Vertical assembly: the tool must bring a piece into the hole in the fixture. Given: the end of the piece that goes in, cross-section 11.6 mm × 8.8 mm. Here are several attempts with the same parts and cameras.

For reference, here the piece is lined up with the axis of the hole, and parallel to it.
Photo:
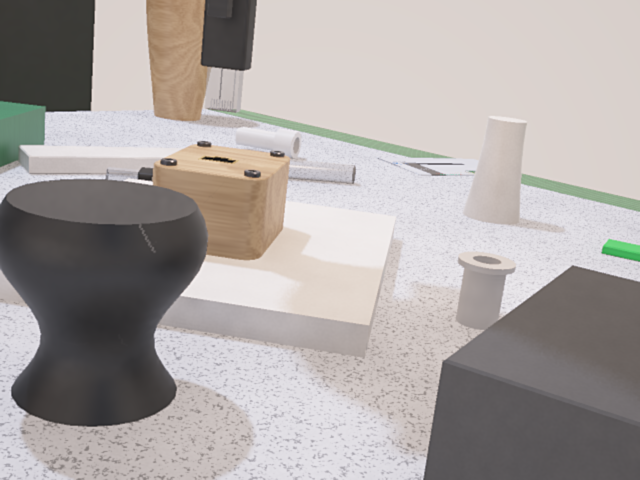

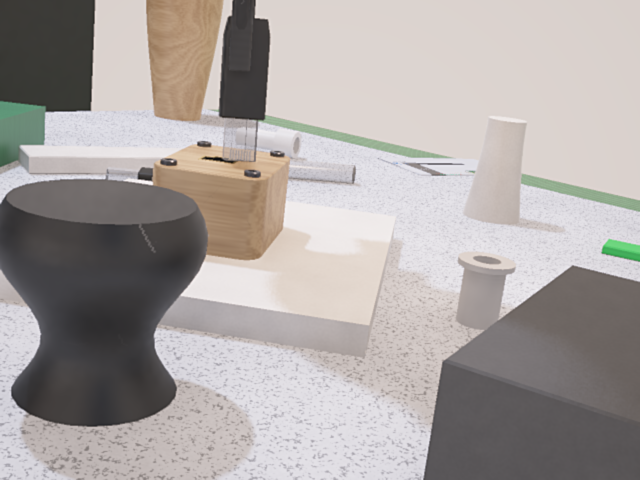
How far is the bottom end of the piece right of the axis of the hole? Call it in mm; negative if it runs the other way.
7.3

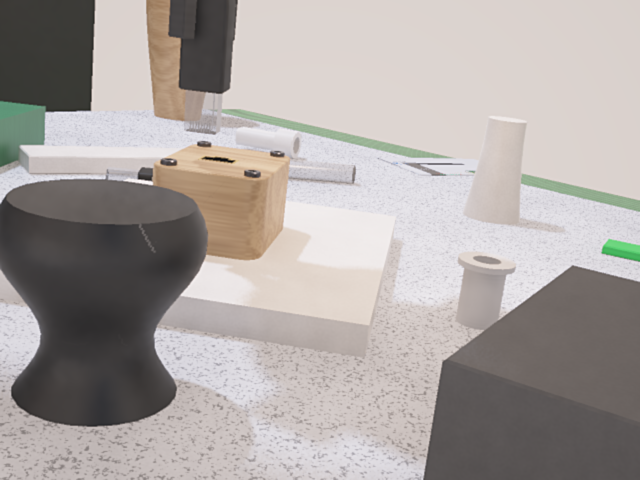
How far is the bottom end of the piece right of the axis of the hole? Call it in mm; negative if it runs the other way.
-6.6

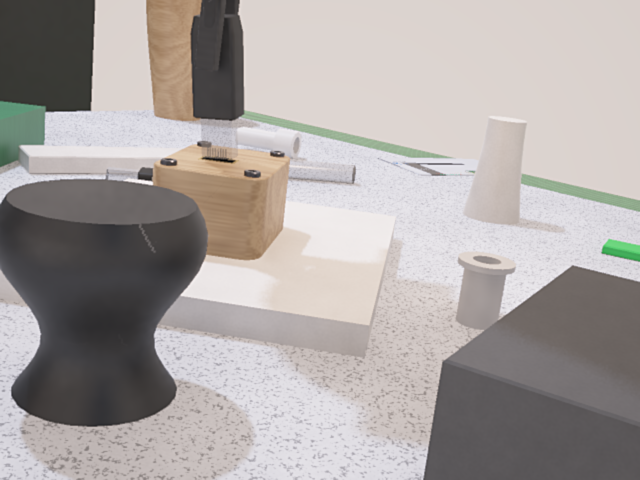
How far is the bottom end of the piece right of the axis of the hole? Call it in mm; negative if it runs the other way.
0.4

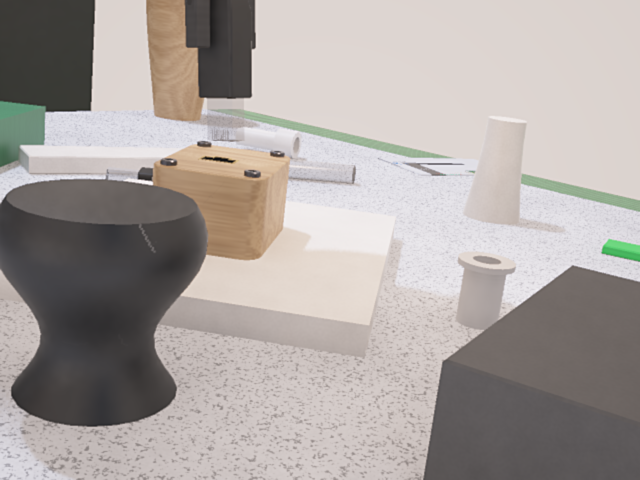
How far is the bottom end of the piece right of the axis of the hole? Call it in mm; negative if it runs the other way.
2.1

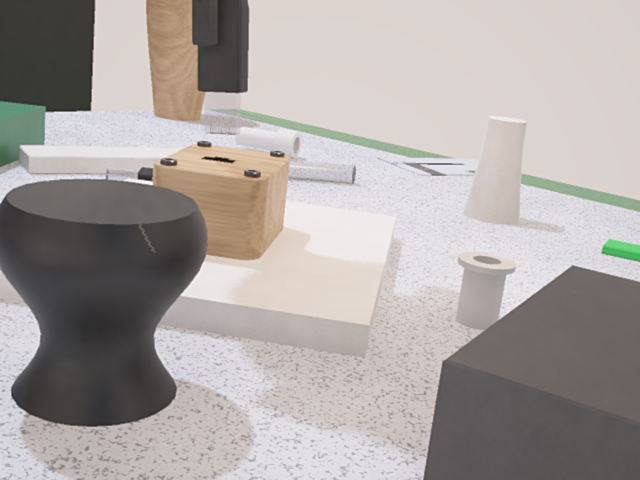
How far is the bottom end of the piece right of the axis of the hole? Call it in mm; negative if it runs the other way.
0.6

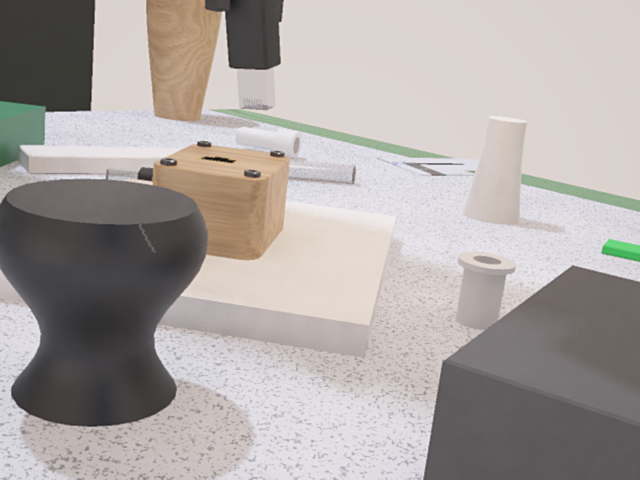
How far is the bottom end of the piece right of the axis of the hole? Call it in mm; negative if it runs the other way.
12.5

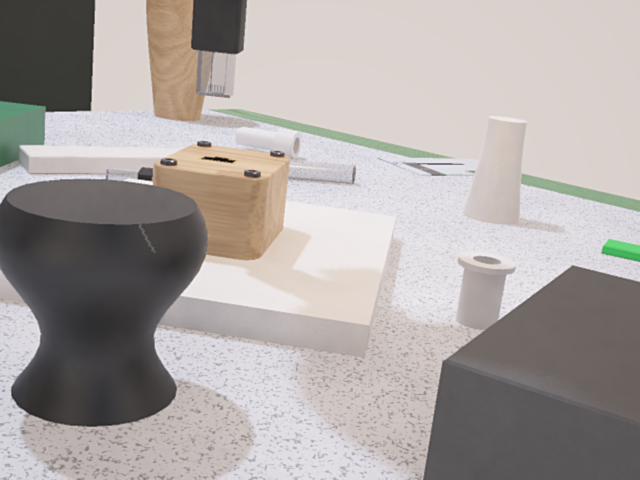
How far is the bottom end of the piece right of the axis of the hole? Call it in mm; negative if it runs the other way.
-3.1
